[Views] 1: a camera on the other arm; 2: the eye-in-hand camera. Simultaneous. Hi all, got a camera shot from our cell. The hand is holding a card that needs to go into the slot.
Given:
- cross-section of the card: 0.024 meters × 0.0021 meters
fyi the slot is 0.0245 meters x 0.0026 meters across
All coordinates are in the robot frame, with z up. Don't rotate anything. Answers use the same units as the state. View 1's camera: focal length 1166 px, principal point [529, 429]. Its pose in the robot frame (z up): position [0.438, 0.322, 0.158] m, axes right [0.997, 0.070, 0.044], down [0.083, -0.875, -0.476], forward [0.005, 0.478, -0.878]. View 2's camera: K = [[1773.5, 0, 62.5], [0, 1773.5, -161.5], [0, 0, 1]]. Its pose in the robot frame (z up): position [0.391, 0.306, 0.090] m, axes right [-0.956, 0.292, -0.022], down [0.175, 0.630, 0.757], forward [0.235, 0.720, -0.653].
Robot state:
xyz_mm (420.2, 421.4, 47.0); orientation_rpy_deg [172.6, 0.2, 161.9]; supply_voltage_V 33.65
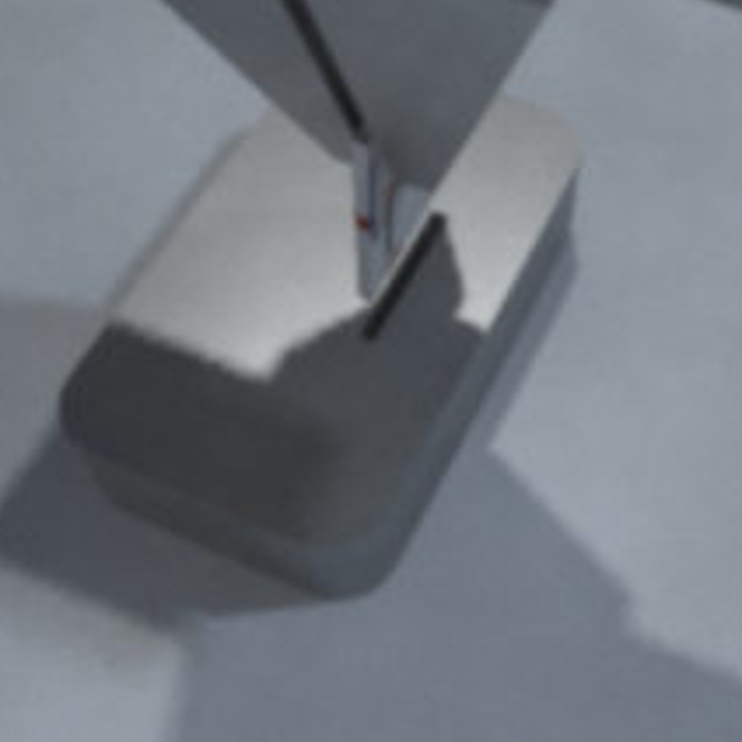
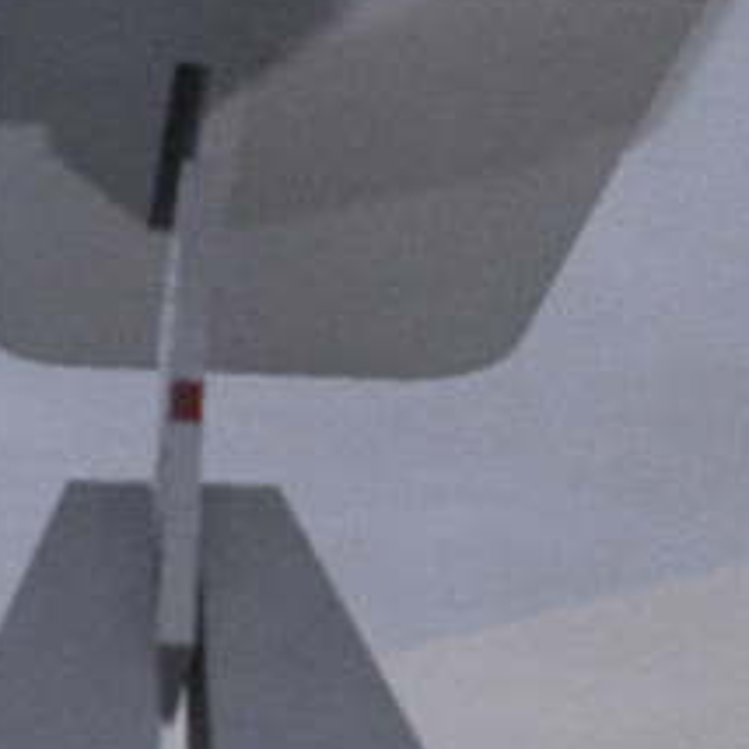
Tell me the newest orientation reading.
[172.6, 0.2, 161.9]

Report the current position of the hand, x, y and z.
(420.2, 421.4, 47.0)

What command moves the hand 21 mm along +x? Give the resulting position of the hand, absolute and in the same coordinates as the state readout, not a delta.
(441.2, 421.4, 47.0)
